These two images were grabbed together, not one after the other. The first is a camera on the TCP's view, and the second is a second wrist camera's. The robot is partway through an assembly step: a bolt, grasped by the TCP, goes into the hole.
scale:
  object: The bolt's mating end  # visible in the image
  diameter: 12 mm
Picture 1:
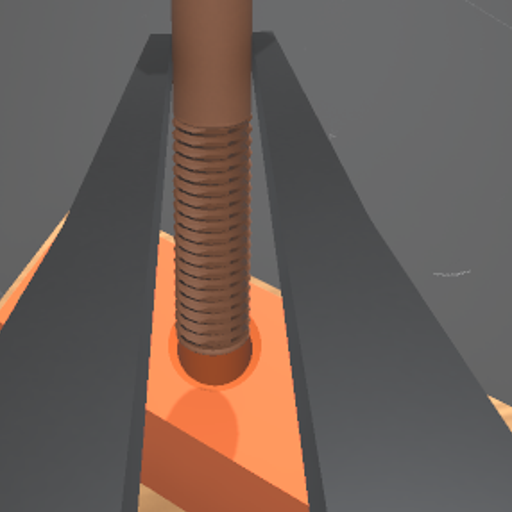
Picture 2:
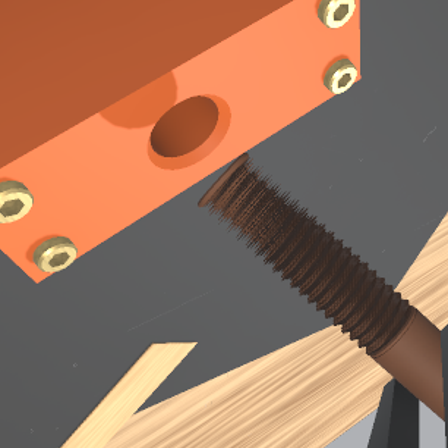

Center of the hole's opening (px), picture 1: (214, 344)
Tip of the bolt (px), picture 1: (212, 333)
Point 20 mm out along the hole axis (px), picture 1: (213, 288)
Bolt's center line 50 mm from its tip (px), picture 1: (211, 32)
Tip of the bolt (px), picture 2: (221, 177)
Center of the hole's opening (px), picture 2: (190, 133)
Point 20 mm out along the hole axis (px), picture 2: (261, 216)
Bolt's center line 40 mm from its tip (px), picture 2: (401, 339)
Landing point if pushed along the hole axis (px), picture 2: (176, 126)
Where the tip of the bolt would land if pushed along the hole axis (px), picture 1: (213, 365)
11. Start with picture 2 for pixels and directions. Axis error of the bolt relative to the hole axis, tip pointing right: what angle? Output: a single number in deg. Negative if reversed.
-8
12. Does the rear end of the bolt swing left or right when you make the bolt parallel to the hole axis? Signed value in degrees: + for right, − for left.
-8
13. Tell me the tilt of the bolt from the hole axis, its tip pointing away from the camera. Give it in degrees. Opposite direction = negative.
-29
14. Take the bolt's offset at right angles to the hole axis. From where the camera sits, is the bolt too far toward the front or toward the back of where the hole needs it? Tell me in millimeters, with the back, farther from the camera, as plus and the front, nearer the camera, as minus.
-3.6 mm
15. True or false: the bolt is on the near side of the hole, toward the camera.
True
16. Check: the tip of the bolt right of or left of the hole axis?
Left
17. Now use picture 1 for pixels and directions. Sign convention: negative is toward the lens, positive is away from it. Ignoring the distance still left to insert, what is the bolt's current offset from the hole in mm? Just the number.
-3.8
